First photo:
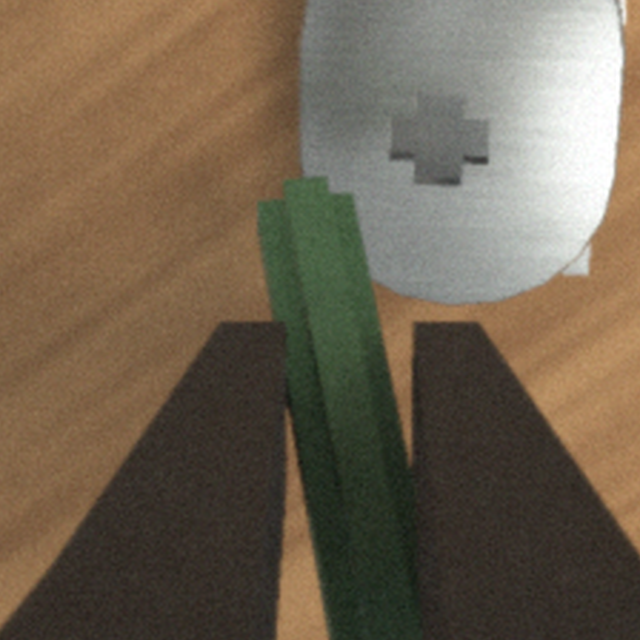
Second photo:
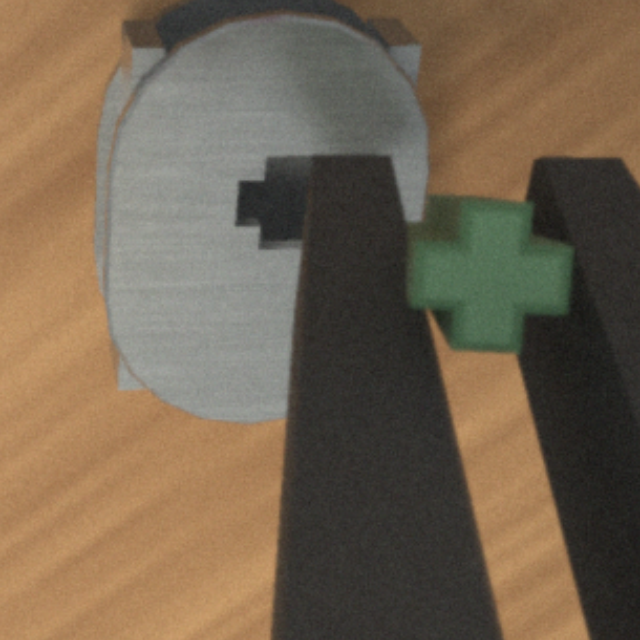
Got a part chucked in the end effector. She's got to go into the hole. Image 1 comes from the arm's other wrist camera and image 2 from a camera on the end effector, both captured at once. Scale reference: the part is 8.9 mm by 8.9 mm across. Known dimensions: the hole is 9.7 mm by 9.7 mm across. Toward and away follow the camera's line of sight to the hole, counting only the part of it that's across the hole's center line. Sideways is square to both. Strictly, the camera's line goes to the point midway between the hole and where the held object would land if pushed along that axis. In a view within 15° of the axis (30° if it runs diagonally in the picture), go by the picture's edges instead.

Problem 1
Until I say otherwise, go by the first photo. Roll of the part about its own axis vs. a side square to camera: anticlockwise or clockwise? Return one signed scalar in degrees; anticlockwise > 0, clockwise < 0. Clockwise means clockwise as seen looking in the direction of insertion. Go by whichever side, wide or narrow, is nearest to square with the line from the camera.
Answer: -8

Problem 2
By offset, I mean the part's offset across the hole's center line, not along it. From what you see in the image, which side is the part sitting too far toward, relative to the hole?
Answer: The left

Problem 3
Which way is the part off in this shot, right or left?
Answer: It's off to the left.

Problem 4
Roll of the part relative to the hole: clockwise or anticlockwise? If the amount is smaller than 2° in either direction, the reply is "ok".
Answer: ok

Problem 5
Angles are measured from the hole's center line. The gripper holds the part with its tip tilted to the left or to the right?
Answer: The tip is tilted to the left.

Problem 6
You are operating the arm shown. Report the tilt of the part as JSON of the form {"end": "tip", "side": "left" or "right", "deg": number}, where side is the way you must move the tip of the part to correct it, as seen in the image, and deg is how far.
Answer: {"end": "tip", "side": "right", "deg": 18}

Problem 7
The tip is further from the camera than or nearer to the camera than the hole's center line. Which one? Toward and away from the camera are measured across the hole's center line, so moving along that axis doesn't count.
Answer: further

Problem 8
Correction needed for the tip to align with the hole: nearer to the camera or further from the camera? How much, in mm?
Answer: 3 mm nearer

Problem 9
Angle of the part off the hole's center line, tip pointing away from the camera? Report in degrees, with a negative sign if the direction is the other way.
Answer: -19

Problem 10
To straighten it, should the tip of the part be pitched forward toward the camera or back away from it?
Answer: The tip should be pitched back away from the camera.

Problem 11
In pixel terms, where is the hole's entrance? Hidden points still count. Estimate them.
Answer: (439, 140)

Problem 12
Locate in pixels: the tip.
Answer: (303, 206)

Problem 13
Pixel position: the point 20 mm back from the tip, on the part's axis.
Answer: (335, 371)

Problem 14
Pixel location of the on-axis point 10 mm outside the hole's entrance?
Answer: (432, 182)

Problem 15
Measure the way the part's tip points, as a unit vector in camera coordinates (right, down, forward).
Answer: [-0.15, -0.78, 0.61]

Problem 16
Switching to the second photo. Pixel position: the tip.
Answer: (446, 244)

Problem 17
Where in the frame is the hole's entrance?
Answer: (286, 203)

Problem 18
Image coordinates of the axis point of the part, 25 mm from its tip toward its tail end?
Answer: (462, 256)

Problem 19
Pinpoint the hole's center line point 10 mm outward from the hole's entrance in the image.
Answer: (307, 244)

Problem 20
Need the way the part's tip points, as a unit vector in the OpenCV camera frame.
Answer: [0.21, -0.15, 0.97]

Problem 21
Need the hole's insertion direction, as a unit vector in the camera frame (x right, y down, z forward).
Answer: [-0.04, -0.50, 0.86]

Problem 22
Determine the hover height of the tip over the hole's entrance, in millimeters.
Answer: 14

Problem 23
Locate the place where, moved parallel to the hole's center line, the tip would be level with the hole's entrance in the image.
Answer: (407, 187)

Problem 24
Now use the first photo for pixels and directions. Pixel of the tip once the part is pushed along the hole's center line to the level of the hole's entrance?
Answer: (319, 147)

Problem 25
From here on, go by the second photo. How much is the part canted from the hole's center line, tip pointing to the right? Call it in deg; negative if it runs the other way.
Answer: 1
